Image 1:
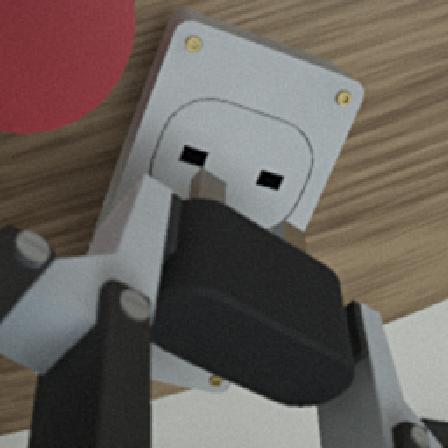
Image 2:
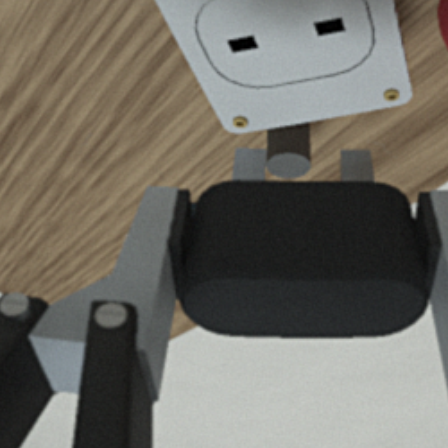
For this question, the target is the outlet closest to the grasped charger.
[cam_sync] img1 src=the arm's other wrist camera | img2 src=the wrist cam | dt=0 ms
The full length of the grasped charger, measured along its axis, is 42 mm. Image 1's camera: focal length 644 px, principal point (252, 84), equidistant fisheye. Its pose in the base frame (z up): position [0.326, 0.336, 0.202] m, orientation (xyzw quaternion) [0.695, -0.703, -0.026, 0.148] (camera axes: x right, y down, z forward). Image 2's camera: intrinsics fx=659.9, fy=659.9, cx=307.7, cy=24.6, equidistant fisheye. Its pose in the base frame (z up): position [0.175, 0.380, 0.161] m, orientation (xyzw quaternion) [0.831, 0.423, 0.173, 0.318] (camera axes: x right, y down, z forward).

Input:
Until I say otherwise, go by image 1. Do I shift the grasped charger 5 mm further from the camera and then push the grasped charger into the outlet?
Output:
No. Swing the grasped charger's tail end 13° to the right and 9° nearer to the camera, pivoting on its leading end. Roll it 16° anticlockwise, as seen from its tail end. Then make that move, and guide it straight in.
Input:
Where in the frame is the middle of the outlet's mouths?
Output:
(232, 168)
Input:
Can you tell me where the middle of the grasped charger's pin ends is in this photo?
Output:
(249, 205)
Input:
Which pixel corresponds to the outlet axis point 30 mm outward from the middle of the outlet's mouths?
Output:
(251, 217)
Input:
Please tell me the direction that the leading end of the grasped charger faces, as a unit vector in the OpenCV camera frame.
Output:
[-0.01, -0.45, 0.89]
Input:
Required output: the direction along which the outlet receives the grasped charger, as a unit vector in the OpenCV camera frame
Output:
[-0.17, -0.24, 0.95]
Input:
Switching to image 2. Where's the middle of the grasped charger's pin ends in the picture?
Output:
(302, 155)
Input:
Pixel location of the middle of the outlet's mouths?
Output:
(285, 35)
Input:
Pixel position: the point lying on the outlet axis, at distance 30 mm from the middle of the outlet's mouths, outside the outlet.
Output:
(284, 132)
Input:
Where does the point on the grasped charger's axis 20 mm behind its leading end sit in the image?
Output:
(303, 220)
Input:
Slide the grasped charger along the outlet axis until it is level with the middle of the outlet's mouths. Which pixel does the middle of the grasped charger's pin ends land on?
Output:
(301, 44)
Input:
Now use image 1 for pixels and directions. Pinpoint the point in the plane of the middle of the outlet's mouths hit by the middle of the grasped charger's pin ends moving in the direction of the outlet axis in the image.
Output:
(227, 152)
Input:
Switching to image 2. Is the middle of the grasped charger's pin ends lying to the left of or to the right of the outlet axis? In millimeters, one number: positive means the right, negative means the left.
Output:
4
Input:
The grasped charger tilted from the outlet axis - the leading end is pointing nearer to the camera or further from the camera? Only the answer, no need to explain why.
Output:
further
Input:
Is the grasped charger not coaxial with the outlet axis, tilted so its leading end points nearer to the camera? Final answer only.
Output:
no
